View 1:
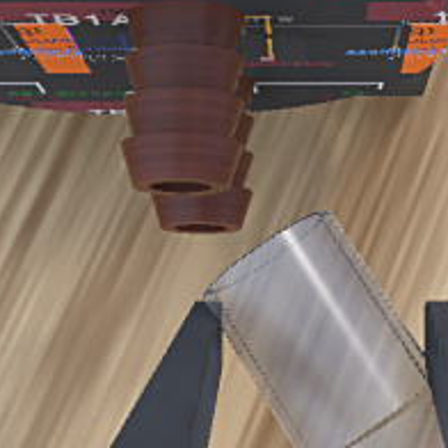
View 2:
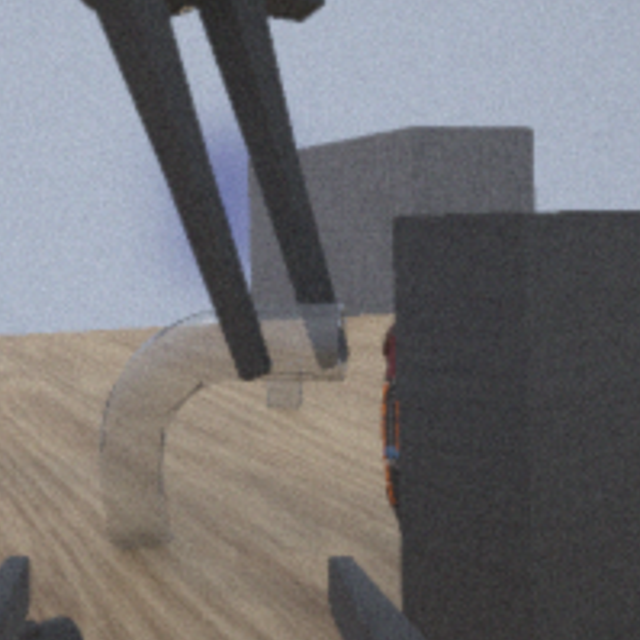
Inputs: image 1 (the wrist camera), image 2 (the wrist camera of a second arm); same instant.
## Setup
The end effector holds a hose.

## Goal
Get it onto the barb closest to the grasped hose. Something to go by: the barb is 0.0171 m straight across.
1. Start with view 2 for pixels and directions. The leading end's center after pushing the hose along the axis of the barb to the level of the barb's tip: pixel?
[370, 345]

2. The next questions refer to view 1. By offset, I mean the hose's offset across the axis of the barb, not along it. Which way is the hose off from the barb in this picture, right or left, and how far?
Right, 11.8 mm

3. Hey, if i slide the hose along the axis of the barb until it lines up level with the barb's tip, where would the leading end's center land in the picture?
[267, 185]

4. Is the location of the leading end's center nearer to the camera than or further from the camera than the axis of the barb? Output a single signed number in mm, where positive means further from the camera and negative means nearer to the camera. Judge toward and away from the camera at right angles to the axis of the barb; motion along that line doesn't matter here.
-2.2

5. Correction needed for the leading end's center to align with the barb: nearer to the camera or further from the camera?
further

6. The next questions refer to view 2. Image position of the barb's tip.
[398, 346]

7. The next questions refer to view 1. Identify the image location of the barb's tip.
[180, 187]

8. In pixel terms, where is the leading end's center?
[266, 252]

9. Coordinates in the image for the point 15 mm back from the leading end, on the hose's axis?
[328, 351]

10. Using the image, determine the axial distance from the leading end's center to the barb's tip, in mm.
8.9

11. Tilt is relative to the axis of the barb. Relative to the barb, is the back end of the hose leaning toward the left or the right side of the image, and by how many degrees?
Toward the right side, 33 degrees

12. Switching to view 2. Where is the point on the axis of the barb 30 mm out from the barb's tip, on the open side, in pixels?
[314, 340]

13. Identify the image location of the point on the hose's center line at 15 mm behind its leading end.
[287, 342]

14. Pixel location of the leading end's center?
[343, 343]

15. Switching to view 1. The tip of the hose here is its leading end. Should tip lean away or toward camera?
toward

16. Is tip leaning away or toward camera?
away

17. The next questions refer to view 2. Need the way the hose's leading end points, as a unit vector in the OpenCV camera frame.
[0.96, -0.02, -0.28]

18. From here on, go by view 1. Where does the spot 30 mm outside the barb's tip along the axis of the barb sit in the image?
[172, 422]
